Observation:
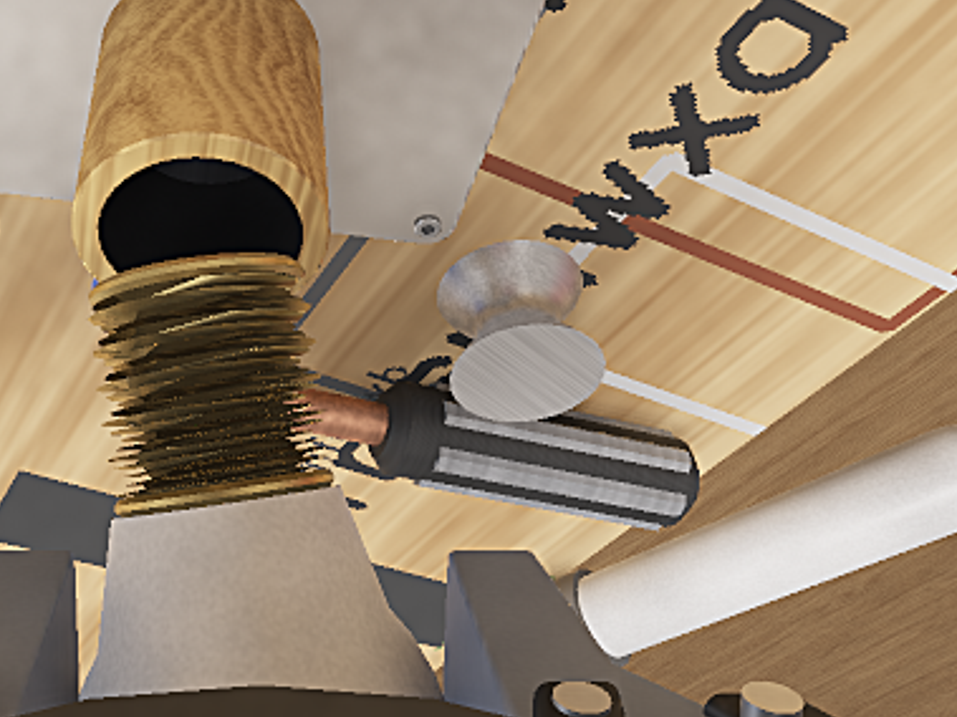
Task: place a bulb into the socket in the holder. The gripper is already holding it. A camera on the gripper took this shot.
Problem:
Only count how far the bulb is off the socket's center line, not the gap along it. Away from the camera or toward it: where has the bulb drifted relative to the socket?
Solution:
Toward it

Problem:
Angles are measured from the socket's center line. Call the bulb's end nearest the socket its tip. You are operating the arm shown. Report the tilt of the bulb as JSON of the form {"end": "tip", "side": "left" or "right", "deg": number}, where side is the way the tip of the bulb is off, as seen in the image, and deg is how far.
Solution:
{"end": "tip", "side": "left", "deg": 11}

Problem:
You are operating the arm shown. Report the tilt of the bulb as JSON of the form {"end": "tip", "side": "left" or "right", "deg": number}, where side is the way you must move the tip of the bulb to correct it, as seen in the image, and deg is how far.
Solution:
{"end": "tip", "side": "right", "deg": 11}

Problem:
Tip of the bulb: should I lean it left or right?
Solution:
Right.

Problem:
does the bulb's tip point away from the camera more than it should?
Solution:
no
